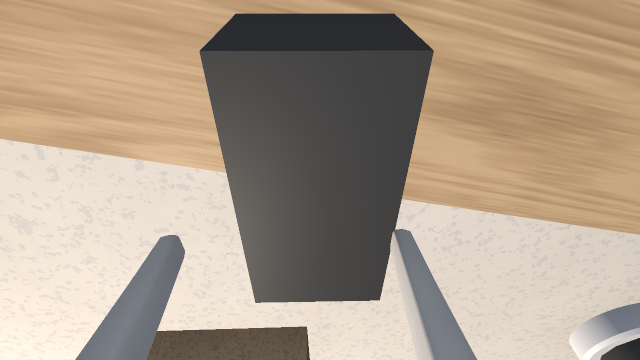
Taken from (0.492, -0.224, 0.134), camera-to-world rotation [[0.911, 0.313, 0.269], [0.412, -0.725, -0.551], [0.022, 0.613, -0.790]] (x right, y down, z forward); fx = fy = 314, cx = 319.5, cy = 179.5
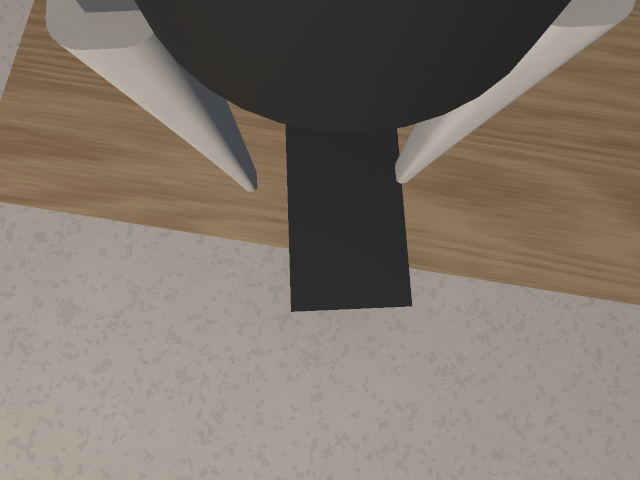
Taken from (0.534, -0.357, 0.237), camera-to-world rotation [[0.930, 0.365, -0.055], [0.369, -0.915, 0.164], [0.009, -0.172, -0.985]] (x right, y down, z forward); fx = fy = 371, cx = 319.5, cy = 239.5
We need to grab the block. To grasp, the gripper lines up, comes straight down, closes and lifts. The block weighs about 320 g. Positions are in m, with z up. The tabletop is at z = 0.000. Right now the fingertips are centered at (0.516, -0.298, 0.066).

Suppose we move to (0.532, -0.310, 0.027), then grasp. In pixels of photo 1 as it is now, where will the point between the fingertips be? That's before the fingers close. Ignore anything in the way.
(315, 199)

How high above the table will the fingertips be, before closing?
0.027 m

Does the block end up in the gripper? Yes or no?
Yes
